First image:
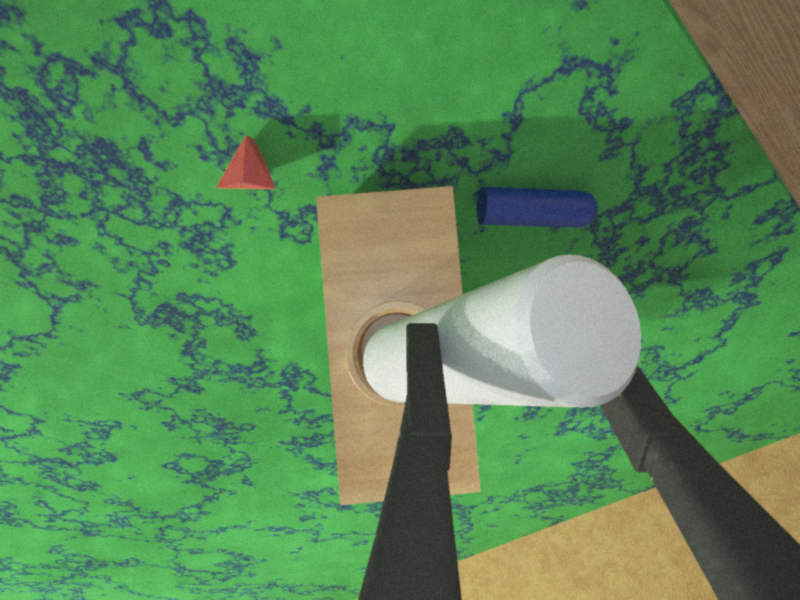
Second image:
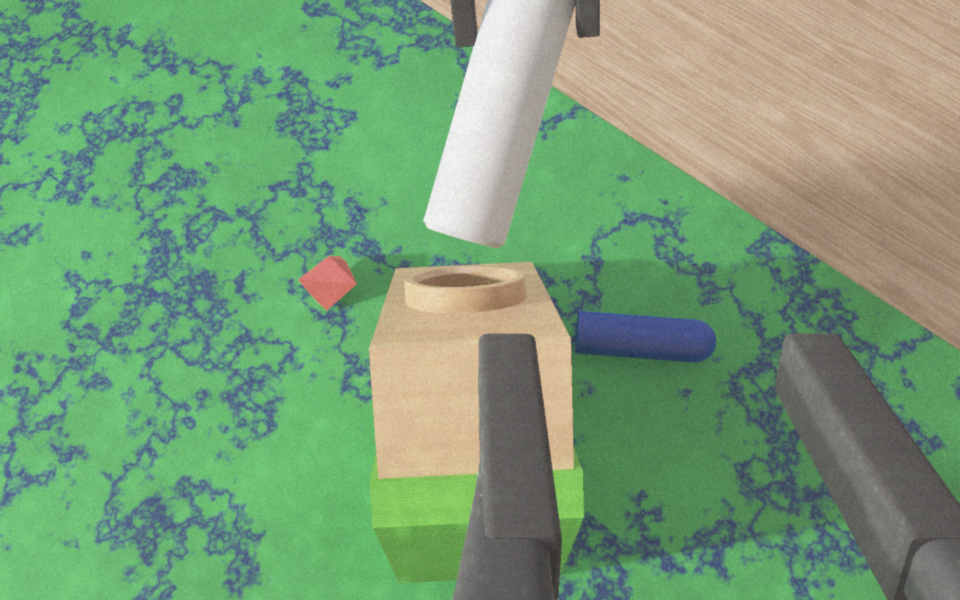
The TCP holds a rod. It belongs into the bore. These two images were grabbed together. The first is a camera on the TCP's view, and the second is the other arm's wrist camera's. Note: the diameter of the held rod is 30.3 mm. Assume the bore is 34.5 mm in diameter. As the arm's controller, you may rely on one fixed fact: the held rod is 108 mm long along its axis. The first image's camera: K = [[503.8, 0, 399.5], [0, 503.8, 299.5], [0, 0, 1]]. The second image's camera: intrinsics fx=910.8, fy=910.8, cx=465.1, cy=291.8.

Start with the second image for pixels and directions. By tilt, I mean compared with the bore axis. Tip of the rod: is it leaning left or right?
Left.

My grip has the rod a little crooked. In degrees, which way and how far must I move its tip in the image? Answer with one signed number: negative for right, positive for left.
-19°

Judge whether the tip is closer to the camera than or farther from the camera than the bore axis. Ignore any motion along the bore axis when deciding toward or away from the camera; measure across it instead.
closer

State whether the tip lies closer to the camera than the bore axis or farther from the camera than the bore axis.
closer

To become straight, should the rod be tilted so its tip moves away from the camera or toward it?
It should be tilted so its tip moves away from the camera.

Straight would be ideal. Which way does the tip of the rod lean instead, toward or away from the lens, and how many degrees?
Toward the lens, 6°
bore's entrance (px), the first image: (398, 353)
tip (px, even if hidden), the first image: (399, 362)
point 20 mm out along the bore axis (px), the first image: (399, 356)
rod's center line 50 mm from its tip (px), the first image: (456, 351)
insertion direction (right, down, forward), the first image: [-0.03, 0.05, 1.00]
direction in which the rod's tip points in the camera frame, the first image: [-0.34, 0.18, 0.92]
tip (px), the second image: (462, 237)
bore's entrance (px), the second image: (464, 276)
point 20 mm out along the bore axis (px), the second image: (462, 222)
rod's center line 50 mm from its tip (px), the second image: (502, 102)
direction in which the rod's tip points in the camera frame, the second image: [-0.28, 0.96, 0.09]
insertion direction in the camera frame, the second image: [0.05, 0.98, 0.21]
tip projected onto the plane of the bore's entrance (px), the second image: (464, 277)
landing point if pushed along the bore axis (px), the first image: (398, 359)

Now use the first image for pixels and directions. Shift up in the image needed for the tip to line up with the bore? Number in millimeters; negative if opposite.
2.6

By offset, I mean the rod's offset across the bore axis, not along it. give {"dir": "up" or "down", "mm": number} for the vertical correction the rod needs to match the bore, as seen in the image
{"dir": "up", "mm": 2.6}
